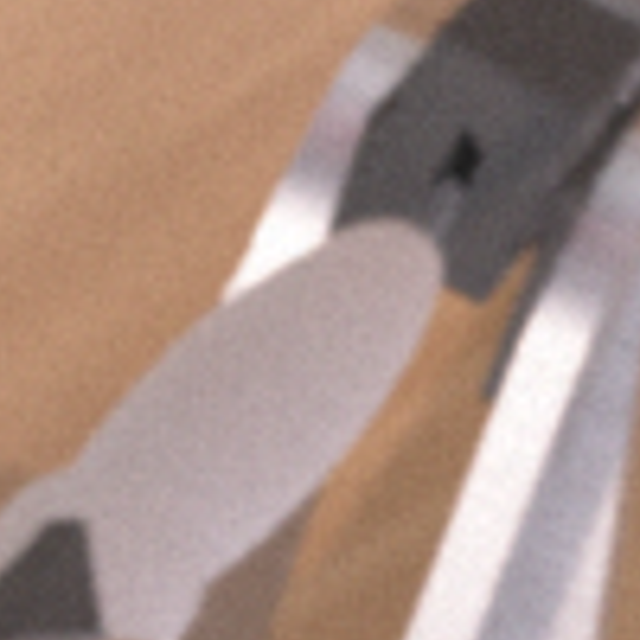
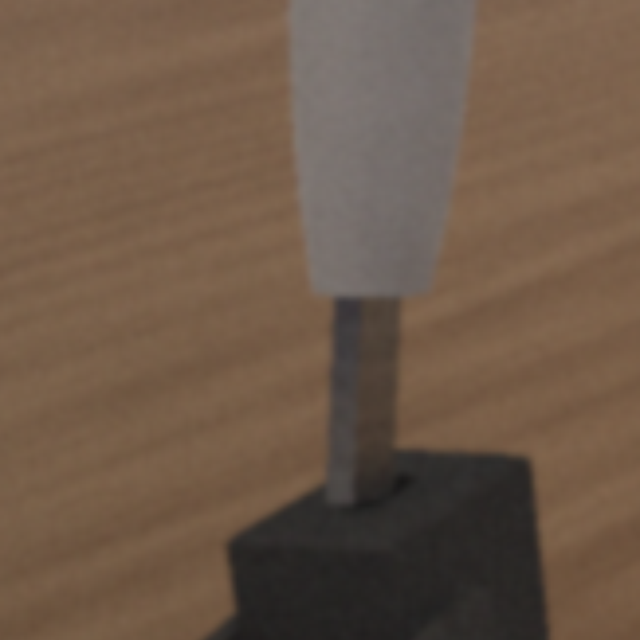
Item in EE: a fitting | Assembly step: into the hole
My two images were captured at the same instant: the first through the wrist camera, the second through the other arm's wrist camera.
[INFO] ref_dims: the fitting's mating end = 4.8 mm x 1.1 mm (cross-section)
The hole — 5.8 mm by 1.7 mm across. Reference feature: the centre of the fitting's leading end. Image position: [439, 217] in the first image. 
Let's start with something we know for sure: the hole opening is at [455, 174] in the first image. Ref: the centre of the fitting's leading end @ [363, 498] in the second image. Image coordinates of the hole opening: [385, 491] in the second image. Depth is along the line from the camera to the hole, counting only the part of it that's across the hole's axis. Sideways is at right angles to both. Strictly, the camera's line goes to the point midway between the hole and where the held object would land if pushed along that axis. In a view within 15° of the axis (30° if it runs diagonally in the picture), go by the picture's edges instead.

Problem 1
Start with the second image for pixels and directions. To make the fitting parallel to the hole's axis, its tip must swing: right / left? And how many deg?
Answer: 8° right
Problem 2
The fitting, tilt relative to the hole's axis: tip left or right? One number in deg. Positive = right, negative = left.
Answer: -8
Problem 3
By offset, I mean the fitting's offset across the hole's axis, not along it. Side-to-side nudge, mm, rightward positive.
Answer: 1.1 mm
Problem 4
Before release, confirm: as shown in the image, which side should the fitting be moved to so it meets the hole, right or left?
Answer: Right
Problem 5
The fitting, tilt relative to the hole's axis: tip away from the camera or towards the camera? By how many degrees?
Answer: 9° towards
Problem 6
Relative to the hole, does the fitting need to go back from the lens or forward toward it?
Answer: Back from the lens, 2.2 mm.
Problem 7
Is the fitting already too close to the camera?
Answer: Yes
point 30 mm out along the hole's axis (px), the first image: [221, 434]
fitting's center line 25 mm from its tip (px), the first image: [308, 350]
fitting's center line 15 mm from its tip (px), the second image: [375, 225]
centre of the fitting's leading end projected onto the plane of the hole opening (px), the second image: [365, 508]
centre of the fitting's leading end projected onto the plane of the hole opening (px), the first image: [443, 213]
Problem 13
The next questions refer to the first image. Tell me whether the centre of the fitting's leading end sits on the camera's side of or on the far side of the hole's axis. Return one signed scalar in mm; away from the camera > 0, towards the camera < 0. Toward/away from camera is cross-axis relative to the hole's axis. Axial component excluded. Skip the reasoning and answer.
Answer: 2.3
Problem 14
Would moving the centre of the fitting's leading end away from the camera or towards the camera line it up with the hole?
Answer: towards
